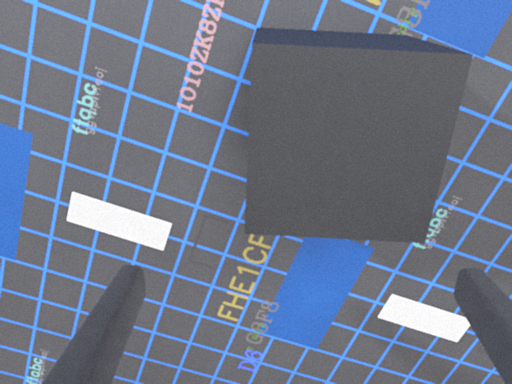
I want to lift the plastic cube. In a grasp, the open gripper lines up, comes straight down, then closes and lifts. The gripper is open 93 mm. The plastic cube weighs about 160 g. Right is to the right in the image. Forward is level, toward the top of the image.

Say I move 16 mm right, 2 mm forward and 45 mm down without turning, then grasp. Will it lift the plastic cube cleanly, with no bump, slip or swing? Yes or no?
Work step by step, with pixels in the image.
Open fingertips: [213, 206] and [451, 207]
Their height above the table: 22 mm
Way in: clear.
The fingers overlap it by 34 mm from their tips.
They meet a corner or a slope.
That's too steep for friction to hold.
Answer: No
